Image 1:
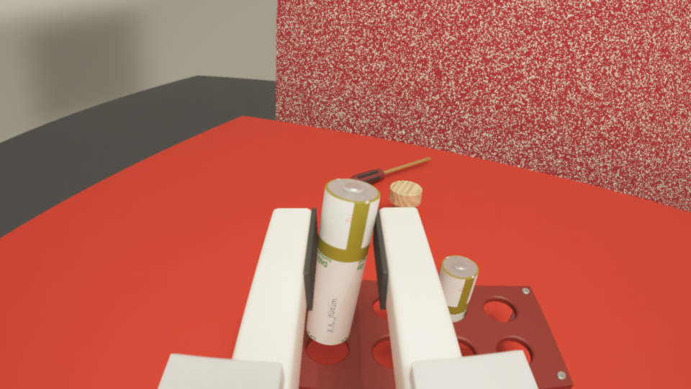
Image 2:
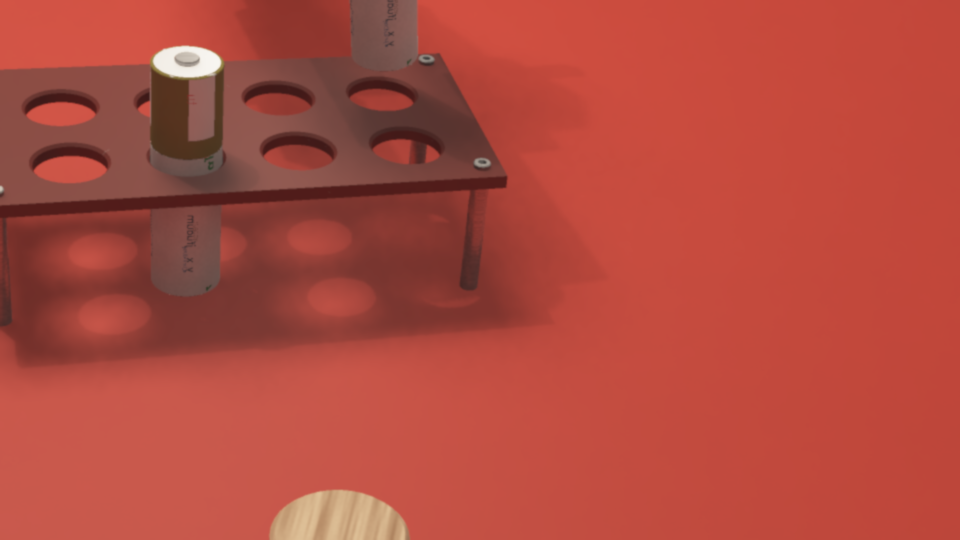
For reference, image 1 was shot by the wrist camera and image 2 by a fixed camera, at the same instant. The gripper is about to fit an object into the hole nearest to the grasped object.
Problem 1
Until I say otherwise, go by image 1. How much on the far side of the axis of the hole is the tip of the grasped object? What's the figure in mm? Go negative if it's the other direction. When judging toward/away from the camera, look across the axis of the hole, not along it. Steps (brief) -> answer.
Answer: Image 1: leading end at (328, 329), hole at (327, 346)
Image 2: leading end at (384, 55), hole at (382, 93)
Let g be the gap along the axis, d the offset away from image 1's camera, and s the offset to the right in image 1
s ≈ 0.0 mm
In image 1 it looks 7.3 mm out along the axis: 0.63 g + 0.78 d = 7.3
In image 2 it looks 10.4 mm out along the axis: 0.89 g - 0.44 d - 0.15 s = 10.4
Solving: g = 11.7 mm, d = -0.1 mm
Answer: -0.1
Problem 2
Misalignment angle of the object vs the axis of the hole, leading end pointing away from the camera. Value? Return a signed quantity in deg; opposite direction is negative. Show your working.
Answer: Leading end at (328, 329)
50 mm back along its center line: (346, 228)
If it were straight, that would be at (331, 230)
The difference has a component of 3.0 px farther from the camera
At about 1.59 px/mm, that's 3.0 / 1.59 = 1.9 mm
Its upper end leans asin(1.9 / 50) = 2° that way, so its leading end points closer to the camera
Answer: -2
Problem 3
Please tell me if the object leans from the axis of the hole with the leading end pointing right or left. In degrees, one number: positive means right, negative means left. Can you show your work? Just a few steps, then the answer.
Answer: Leading end at (328, 329)
50 mm back along its center line: (346, 228)
If it were straight, that would be at (331, 230)
The difference has a component of 15.0 px right
At about 2.93 px/mm, that's 15.0 / 2.93 = 5.1 mm
Its upper end leans asin(5.1 / 50) = 6° that way, so its leading end points left
Answer: -6
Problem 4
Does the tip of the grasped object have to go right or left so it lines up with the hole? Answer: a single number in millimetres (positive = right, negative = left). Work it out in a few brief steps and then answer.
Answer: Leading end at (328, 329), hole at (327, 346)
Gap along the axis ≈ 11.7 mm
Pushed straight in, it lands at (327, 346)
Its miss has a component of 0.0 px right
Scale that way ≈ 2.27 px/mm
Offset = 0.0 / 2.27 = 0.0 mm
Answer: 0.0
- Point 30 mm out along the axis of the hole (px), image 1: (328, 298)
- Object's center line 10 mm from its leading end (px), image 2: (384, 23)
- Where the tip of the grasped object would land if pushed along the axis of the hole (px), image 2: (381, 92)
